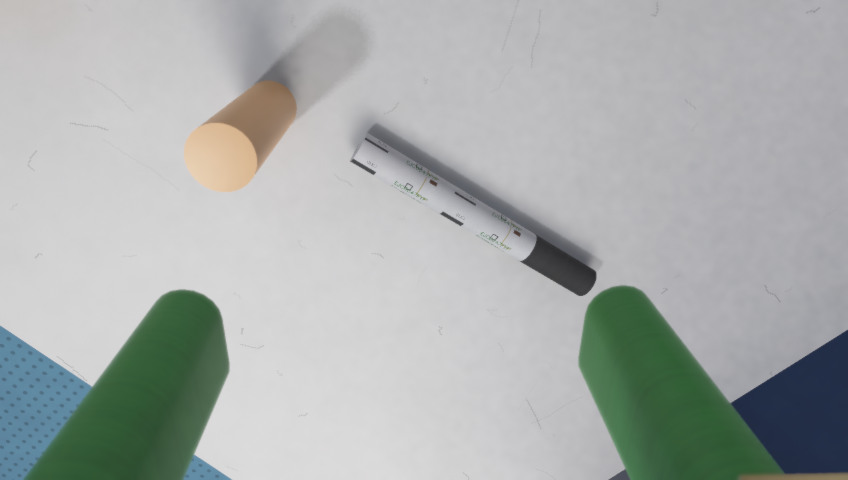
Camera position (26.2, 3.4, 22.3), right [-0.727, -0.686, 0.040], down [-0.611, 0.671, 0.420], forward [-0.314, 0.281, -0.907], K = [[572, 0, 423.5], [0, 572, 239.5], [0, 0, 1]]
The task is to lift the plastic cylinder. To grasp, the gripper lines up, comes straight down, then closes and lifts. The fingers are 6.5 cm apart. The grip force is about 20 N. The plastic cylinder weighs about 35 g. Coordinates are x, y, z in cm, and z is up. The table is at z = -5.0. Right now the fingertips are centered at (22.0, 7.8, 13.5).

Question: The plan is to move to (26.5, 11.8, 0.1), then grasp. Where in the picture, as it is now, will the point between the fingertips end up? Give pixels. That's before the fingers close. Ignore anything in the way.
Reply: (247, 140)

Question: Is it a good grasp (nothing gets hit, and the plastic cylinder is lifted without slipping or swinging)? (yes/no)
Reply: yes
